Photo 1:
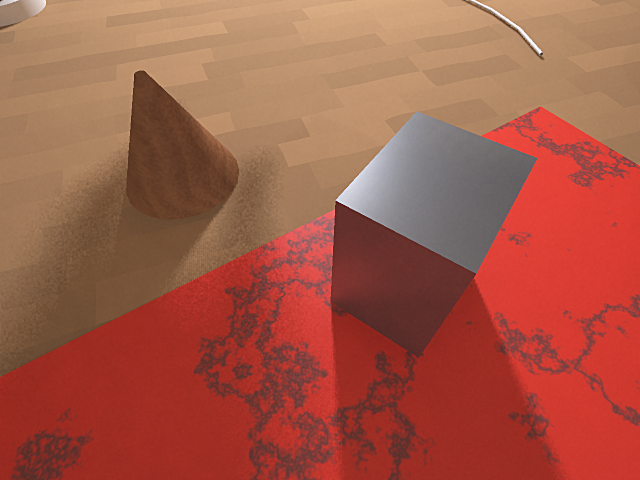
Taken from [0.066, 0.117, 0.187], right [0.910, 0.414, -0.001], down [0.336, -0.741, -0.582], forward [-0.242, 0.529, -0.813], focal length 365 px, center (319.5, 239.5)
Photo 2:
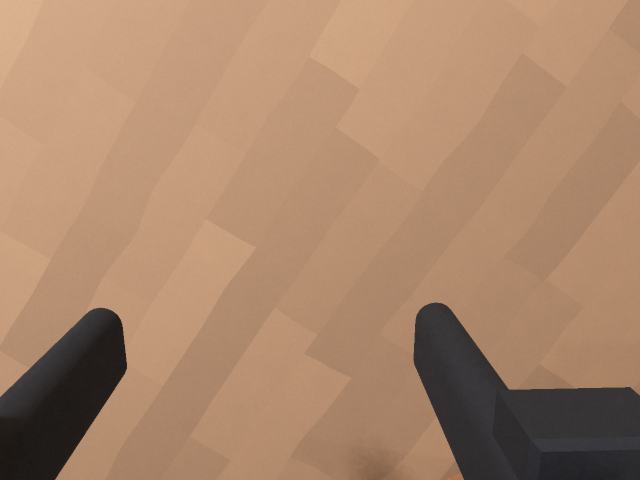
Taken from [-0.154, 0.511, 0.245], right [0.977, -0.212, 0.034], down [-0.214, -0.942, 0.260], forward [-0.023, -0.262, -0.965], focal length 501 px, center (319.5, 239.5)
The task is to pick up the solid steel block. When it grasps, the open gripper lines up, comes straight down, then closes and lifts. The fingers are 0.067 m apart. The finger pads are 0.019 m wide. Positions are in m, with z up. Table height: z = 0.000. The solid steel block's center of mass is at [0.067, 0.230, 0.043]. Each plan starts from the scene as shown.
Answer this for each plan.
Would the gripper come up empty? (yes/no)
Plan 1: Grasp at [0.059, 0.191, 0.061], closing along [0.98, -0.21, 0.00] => yes
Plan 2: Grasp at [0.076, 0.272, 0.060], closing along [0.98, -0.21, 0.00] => yes
